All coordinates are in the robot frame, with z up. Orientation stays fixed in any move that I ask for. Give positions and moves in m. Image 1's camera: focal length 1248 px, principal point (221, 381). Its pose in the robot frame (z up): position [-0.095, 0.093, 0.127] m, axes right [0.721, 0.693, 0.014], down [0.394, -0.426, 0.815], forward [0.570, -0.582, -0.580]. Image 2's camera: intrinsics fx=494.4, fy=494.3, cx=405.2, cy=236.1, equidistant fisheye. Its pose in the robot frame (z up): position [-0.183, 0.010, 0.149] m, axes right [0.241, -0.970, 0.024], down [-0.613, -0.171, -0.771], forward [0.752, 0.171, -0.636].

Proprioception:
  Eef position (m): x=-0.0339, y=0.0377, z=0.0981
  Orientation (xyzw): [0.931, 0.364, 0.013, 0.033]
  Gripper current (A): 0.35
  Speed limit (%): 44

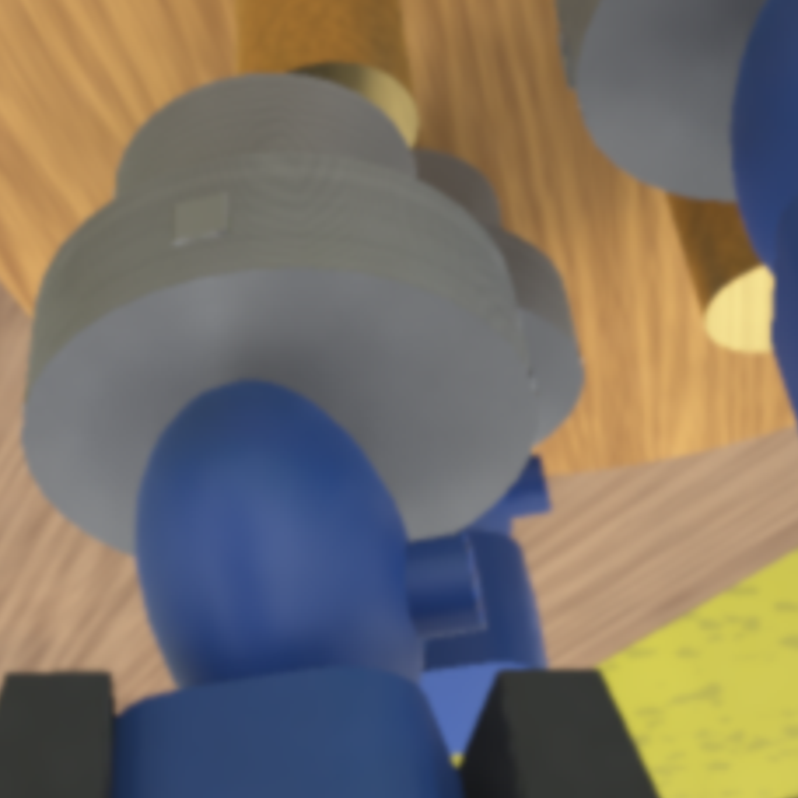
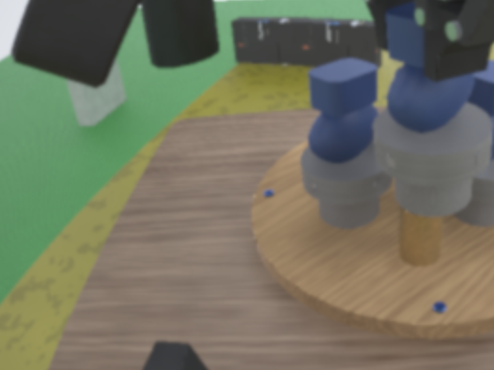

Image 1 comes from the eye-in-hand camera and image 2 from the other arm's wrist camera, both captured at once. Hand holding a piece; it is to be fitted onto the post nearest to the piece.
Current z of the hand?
0.0981 m
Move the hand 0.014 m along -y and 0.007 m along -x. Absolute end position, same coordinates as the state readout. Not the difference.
x=-0.0409, y=0.0237, z=0.0981
